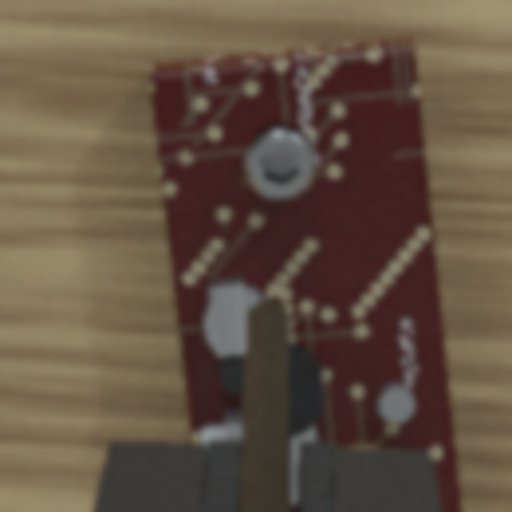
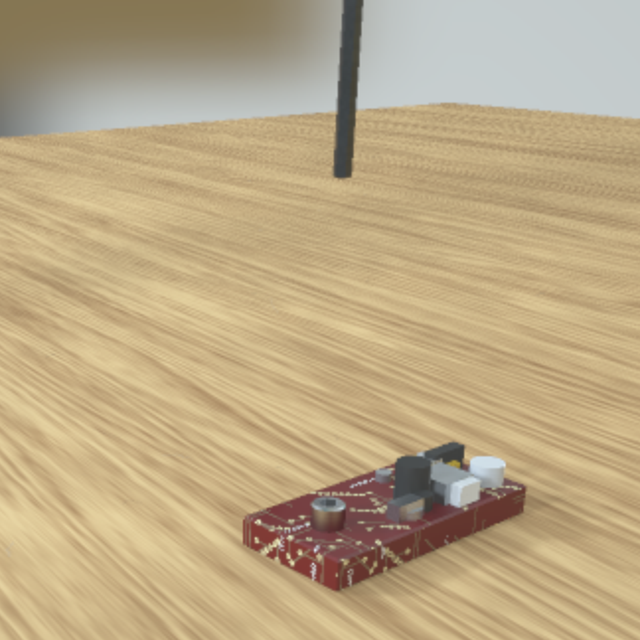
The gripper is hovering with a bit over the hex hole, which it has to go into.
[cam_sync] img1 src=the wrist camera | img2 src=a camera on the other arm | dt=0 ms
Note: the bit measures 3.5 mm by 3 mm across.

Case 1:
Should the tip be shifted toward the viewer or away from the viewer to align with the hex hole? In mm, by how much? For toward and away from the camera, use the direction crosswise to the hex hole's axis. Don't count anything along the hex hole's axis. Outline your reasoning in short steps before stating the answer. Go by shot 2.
Tip at (342, 177), hex hole at (328, 502)
Gap along the axis ≈ 65.4 mm
Pushed straight in, it lands at (324, 505)
Its miss has a component of 3.3 px toward the viewer
Scale that way ≈ 1.96 px/mm
Offset = 3.3 / 1.96 = 1.7 mm
Answer: 1.7 mm away

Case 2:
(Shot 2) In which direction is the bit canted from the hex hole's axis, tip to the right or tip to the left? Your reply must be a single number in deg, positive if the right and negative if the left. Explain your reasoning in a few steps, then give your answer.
Tip at (342, 177)
20 mm back along its center line: (349, 58)
If it were straight, that would be at (348, 58)
The difference has a component of 0.9 px to the right
At about 5.85 px/mm, that's 0.9 / 5.85 = 0.2 mm
Its rear end leans asin(0.2 / 20) = 1° that way, so its tip points to the left
Answer: -1

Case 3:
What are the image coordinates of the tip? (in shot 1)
(268, 318)

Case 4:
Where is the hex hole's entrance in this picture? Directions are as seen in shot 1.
(280, 166)

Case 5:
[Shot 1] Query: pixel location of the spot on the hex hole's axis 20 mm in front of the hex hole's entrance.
(279, 209)

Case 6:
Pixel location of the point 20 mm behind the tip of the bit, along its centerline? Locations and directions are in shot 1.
(266, 398)

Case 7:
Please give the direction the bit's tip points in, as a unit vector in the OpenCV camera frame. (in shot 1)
[0.00, -0.15, 0.99]

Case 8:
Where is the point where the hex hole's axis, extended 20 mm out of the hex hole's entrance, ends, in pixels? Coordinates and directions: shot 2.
(333, 411)

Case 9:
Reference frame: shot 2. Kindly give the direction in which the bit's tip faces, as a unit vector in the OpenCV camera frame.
[0.02, 0.91, 0.41]

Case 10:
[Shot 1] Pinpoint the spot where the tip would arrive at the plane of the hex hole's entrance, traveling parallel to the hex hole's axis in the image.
(273, 149)

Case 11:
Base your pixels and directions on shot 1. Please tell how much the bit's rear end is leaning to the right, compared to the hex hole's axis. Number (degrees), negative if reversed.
0

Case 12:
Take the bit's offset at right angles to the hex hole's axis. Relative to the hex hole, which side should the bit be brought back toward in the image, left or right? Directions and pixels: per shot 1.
Right

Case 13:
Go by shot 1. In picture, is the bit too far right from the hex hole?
No

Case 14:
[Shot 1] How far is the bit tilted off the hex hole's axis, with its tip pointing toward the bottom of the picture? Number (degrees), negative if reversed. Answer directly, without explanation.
-1
